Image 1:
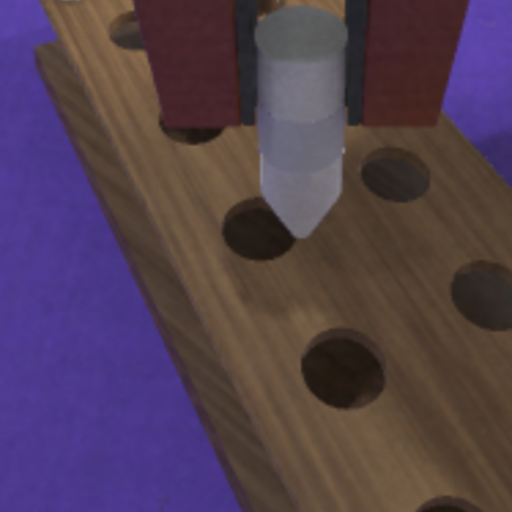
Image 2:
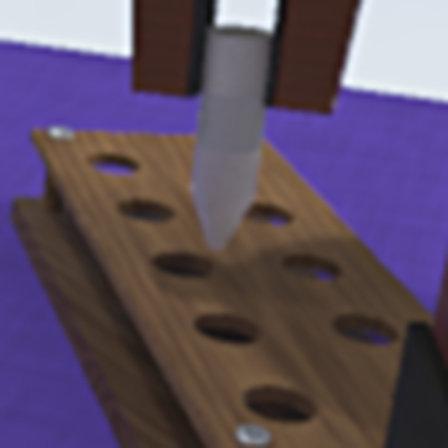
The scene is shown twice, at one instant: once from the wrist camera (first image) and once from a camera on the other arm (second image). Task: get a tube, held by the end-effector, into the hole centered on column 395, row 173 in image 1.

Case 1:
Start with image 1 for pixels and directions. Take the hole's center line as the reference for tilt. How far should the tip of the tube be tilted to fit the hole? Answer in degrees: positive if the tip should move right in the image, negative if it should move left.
-5°
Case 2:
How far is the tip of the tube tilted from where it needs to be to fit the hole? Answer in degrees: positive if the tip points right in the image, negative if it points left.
+5°
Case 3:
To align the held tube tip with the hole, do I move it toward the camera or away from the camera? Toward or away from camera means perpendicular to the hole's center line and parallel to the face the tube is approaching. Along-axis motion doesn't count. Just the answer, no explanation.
Away
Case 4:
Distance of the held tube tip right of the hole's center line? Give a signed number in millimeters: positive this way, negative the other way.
-12.8
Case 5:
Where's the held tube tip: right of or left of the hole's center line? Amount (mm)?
Left, 12.8 mm
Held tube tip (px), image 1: [301, 230]
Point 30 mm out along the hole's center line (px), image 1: [427, 40]
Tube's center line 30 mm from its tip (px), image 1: [301, 78]
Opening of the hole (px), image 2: [311, 266]
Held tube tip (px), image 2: [216, 247]
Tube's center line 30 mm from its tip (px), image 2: [236, 75]
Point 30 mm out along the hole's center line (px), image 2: [349, 110]
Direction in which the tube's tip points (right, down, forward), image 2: [-0.05, 0.86, 0.51]
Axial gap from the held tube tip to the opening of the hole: 6.8 mm
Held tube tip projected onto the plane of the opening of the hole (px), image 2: [209, 281]
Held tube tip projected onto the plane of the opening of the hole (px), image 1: [297, 257]
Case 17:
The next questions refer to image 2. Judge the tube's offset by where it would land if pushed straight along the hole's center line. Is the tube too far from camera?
No
